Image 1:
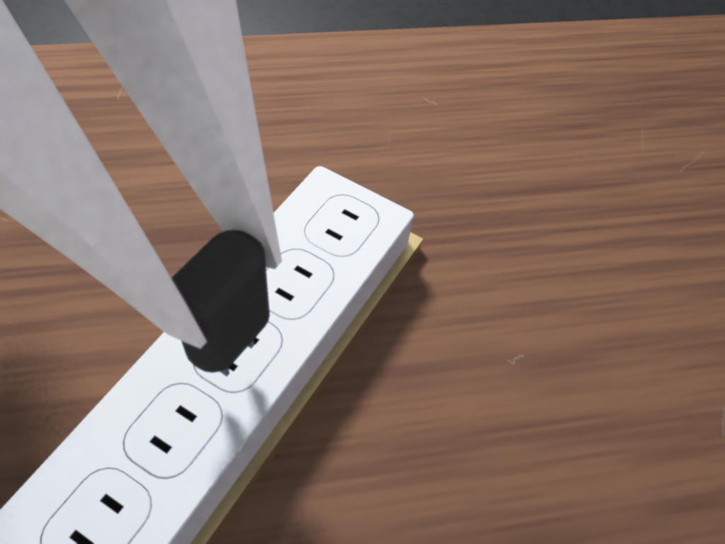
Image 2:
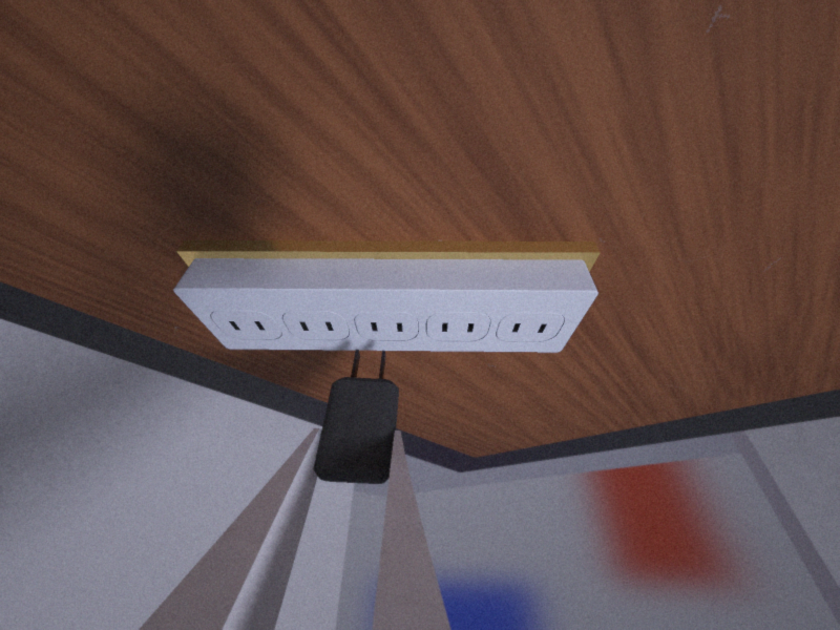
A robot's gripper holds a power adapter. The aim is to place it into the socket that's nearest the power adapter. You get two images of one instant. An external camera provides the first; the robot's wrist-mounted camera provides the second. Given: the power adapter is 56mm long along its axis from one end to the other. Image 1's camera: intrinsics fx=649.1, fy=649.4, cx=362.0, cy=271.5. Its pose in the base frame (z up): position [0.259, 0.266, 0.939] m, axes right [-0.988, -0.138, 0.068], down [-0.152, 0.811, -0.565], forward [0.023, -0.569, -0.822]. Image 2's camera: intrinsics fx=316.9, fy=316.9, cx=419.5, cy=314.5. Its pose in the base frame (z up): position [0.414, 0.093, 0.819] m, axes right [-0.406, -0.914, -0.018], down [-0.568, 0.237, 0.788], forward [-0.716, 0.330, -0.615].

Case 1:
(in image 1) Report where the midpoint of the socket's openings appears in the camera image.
[238, 350]
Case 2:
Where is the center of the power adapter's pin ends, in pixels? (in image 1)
[233, 356]
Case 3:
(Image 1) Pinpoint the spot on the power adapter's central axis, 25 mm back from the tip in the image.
[226, 321]
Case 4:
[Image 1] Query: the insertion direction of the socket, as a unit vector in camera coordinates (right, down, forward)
[-0.07, 0.57, 0.82]
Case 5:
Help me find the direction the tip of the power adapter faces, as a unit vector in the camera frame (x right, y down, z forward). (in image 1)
[-0.08, 0.54, 0.84]
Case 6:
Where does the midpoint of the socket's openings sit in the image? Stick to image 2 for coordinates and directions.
[387, 327]
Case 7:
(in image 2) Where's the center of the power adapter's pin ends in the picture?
[371, 352]
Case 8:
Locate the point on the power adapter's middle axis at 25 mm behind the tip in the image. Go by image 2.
[363, 402]
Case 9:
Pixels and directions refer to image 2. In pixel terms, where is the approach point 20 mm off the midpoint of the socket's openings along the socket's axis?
[383, 362]
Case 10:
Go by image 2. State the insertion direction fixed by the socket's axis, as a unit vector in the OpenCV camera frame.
[0.02, -0.79, 0.61]
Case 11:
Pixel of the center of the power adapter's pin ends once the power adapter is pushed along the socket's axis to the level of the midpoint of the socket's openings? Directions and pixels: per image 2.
[373, 332]
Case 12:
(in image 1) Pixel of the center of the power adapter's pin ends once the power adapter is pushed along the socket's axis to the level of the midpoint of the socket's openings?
[236, 371]
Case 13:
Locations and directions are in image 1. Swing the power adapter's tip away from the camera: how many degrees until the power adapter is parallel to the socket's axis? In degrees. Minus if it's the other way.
-2
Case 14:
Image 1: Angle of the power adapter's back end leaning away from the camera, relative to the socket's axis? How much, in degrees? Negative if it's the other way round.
-2
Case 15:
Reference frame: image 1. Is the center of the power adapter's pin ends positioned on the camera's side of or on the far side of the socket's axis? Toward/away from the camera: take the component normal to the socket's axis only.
Camera's side
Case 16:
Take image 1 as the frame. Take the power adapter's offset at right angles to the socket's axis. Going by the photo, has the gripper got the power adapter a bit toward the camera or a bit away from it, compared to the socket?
A bit toward the camera, 8.3 mm.
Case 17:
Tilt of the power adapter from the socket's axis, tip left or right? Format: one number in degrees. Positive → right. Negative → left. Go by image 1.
0
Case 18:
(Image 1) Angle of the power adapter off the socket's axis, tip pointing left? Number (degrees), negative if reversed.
0
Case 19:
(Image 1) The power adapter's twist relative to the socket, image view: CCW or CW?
CW
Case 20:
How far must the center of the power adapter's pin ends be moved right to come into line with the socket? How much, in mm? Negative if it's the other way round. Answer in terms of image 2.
6.2
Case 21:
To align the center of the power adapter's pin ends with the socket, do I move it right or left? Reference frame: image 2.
Right
